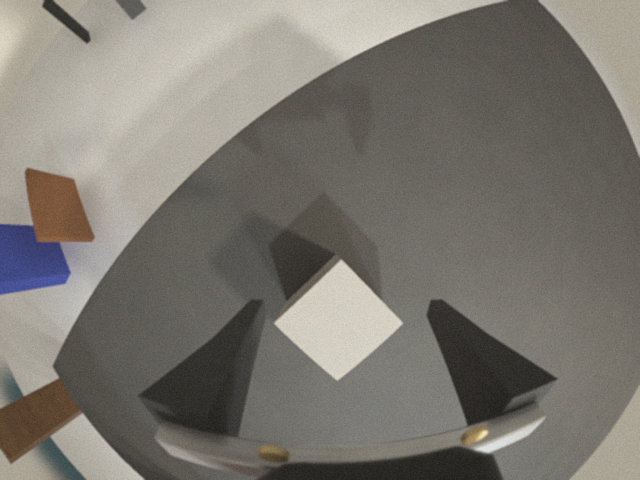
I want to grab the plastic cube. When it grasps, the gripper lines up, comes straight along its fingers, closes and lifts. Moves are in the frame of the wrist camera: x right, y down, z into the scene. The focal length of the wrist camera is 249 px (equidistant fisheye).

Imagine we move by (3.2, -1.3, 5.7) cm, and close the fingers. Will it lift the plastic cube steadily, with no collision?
No.

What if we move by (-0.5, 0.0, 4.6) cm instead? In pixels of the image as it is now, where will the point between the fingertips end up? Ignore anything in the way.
(330, 286)

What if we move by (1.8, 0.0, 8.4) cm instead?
(360, 275)

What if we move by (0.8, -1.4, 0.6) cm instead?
(369, 269)

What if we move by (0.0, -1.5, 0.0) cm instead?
(350, 269)

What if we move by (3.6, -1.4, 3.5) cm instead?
(410, 261)

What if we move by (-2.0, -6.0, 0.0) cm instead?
(292, 141)
